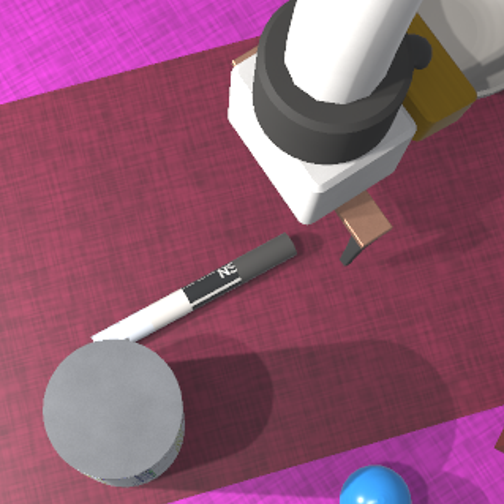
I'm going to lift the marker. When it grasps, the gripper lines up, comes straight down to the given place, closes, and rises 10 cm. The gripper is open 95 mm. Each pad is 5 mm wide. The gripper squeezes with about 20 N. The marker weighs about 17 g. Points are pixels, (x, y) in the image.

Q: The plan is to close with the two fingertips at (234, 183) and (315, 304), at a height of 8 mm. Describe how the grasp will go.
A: It's held firmly, and lifts cleanly.
